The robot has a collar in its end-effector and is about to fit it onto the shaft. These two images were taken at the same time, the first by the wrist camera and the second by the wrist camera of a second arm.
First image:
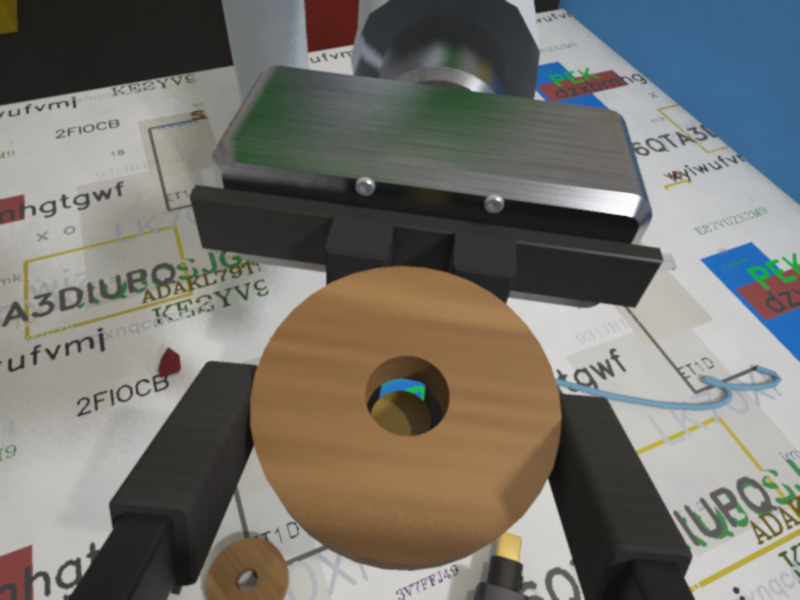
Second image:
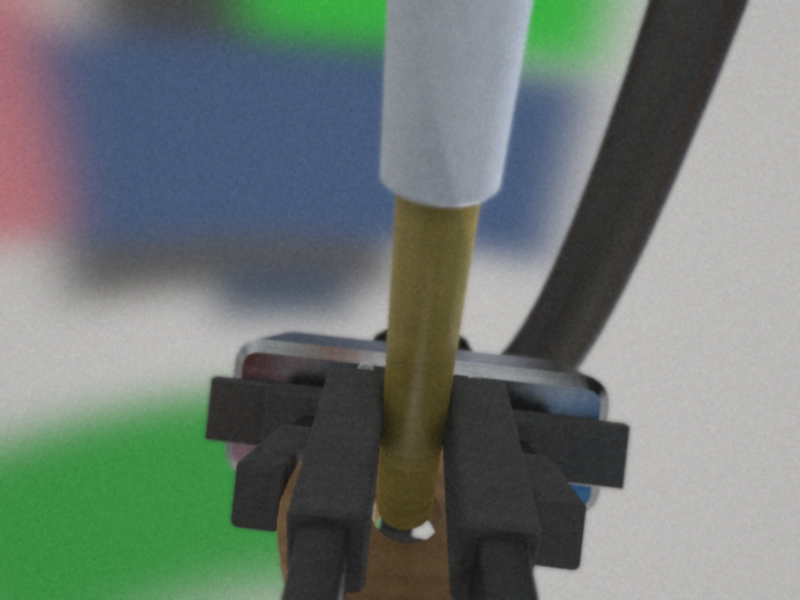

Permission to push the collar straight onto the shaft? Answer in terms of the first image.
Yes. It's lined up and straight, so guide it straight on.
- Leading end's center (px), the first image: [403, 414]
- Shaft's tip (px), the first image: [400, 418]
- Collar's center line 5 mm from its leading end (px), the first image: [405, 404]
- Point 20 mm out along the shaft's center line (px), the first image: [408, 371]
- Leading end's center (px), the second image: [406, 510]
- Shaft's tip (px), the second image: [404, 504]
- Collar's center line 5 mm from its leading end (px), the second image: [404, 526]
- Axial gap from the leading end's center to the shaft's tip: 1.6 mm
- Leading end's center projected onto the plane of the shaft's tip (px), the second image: [406, 505]
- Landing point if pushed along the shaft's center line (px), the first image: [403, 417]
